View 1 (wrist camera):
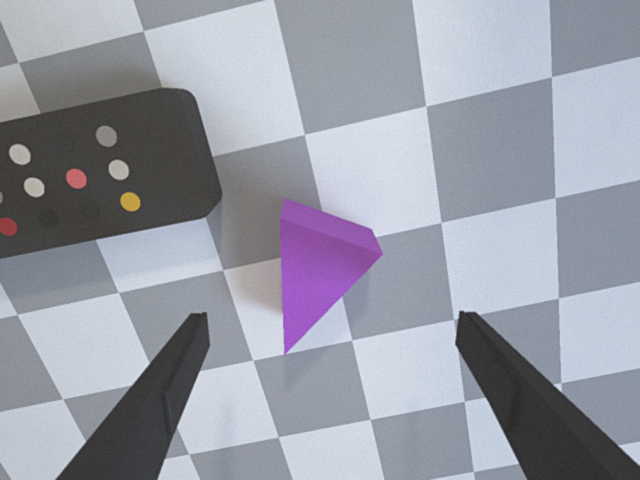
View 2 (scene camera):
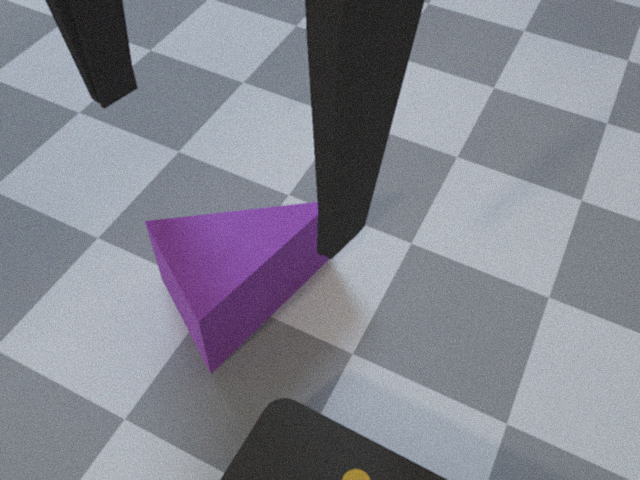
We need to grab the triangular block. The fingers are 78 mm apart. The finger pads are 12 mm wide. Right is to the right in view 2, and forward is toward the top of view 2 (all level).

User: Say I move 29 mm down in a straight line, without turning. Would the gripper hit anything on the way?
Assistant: No
